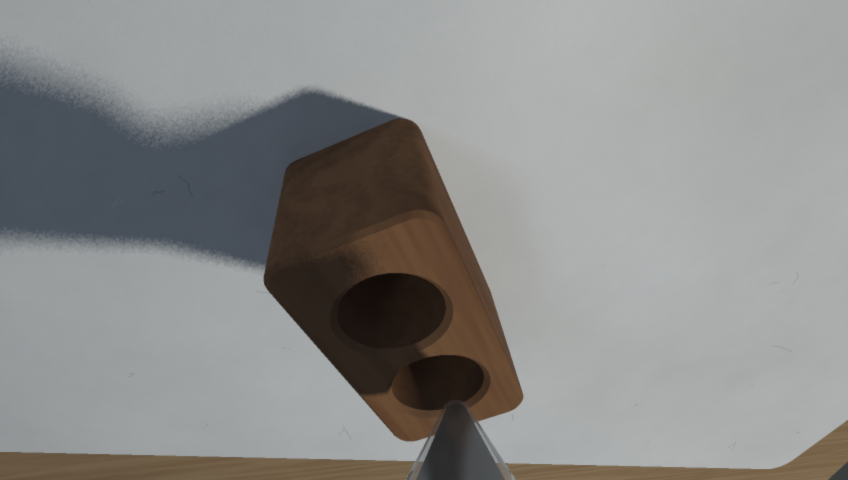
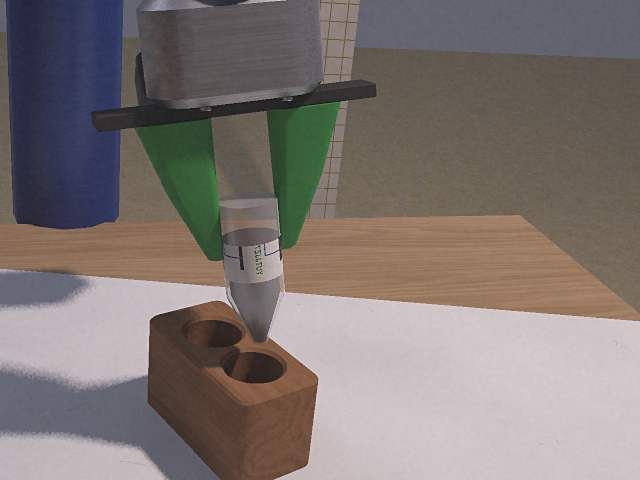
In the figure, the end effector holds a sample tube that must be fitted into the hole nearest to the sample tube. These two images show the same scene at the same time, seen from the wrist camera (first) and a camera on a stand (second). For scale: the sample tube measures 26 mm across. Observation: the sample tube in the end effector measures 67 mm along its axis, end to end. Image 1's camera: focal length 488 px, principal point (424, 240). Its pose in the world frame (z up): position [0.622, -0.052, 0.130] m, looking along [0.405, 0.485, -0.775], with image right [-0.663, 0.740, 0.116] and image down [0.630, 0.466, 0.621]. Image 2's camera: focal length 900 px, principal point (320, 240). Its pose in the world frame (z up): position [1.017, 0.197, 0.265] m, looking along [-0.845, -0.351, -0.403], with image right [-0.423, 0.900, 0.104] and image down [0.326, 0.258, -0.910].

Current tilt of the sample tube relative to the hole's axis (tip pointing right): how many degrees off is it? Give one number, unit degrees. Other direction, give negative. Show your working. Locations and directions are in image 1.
Tip at (456, 408)
10 mm back along its center line: (457, 439)
If it were straight, that would be at (462, 442)
The difference has a component of 4.4 px left
At about 3.91 px/mm, that's 4.4 / 3.91 = 1.1 mm
Its rear end leans asin(1.1 / 10) = 6° that way, so its tip points right
Answer: 6

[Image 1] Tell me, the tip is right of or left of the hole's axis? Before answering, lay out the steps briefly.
Tip at (456, 408), hole at (439, 388)
Gap along the axis ≈ 9.5 mm
Pushed straight in, it lands at (450, 378)
Its miss has a component of 13.1 px right
Scale that way ≈ 3.45 px/mm
Offset = 13.1 / 3.45 = 3.8 mm
Answer: right

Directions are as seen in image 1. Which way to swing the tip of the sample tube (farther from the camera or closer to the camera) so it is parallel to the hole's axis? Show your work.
If it were straight, the sample tube would be seen about 58° from end-on
It's seen about 50° from end-on
Its rear end leans 58 - 50 = 8° closer to the camera, so its tip points farther from the camera
Answer: closer

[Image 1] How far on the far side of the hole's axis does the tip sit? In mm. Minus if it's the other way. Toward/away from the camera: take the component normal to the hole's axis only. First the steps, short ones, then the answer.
Image 1: tip at (456, 408), hole at (439, 388)
Image 2: tip at (260, 341), hole at (253, 364)
Let g be the gap along the axis, d the offset away from image 1's camera, and s the offset to the right in image 1
s ≈ 3.8 mm
In image 1 it looks 5.8 mm out along the axis: 0.83 g + 0.56 d - 0.01 s = 5.8
In image 2 it looks 10.6 mm out along the axis: 0.85 g - 0.49 d + 0.21 s = 10.6
Solving: g = 9.5 mm, d = -3.6 mm
Answer: -3.6
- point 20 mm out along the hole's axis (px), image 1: (449, 454)
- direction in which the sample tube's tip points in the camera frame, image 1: [0.02, -0.51, 0.86]
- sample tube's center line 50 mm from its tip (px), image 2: (250, 237)
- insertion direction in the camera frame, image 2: [-0.10, 0.91, 0.40]
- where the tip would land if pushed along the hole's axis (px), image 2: (258, 359)

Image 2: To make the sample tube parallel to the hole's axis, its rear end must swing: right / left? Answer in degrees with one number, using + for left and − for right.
-9

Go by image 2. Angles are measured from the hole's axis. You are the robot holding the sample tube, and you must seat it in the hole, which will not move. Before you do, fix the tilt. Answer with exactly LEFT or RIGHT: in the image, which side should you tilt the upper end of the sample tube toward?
RIGHT

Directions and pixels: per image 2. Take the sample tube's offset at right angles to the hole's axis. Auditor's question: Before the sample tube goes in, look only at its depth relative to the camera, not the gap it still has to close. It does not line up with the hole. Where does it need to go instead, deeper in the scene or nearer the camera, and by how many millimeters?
Nearer the camera, 4.8 mm
